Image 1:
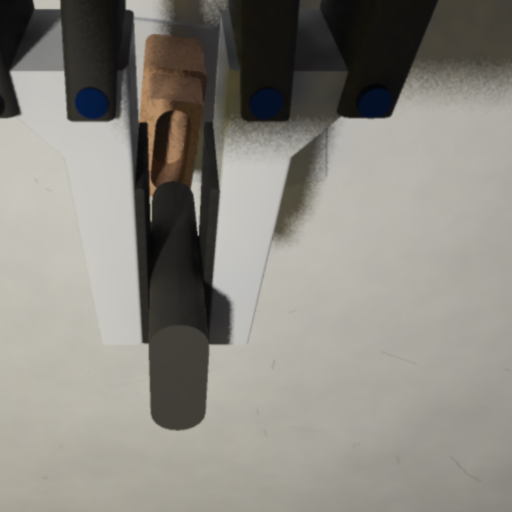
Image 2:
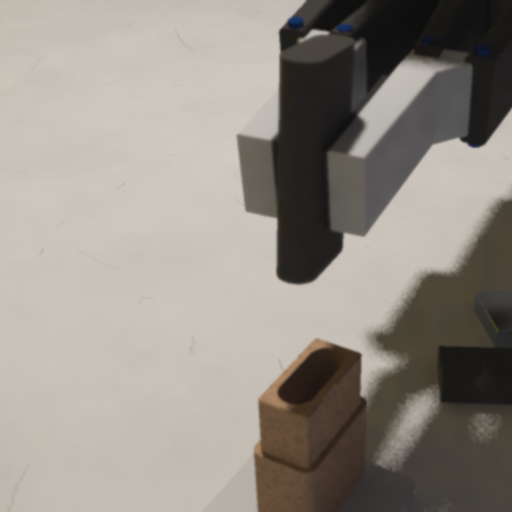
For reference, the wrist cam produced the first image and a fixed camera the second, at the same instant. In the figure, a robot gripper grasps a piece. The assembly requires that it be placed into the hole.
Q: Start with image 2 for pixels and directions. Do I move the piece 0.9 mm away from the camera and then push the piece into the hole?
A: Not yet. Tilt the piece's tail end 2 degrees left and 5 degrees towards the camera, pivoting on its tip. Twist it 6 degrees clockwise, as seen from its tail end. Then make that move, and guide it straight in.
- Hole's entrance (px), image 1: (170, 152)
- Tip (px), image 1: (172, 229)
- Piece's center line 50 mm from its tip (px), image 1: (178, 367)
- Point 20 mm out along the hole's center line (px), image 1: (170, 187)
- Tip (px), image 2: (310, 260)
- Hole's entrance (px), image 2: (311, 375)
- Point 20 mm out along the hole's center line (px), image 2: (311, 317)
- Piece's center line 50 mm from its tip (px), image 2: (317, 64)
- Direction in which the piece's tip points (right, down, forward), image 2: [-0.07, 0.85, 0.52]
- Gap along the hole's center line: 38.5 mm
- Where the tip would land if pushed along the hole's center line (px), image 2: (311, 377)
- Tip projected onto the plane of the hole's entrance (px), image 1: (171, 155)

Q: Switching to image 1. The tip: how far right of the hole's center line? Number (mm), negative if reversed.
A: 0.4
